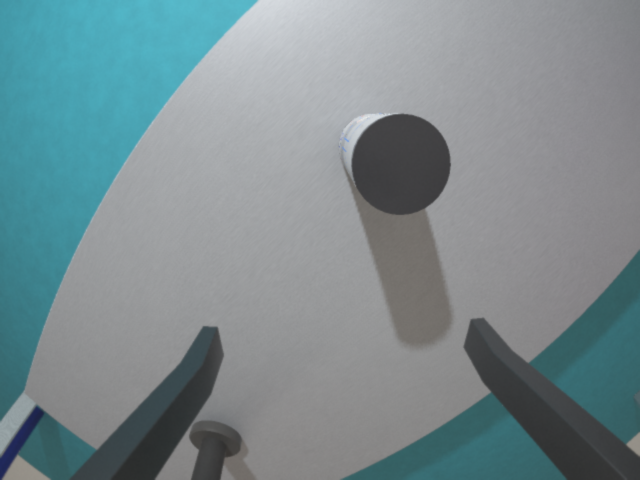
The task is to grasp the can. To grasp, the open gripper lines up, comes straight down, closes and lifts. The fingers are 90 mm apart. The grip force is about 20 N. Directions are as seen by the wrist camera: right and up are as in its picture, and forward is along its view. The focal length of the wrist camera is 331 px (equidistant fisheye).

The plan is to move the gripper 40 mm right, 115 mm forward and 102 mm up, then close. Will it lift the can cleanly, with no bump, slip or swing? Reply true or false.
true

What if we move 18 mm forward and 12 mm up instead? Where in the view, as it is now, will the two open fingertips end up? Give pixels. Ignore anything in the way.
(232, 299) and (451, 294)

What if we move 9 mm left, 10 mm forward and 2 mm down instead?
(207, 337) and (435, 332)

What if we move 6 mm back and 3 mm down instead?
(217, 354) and (472, 345)
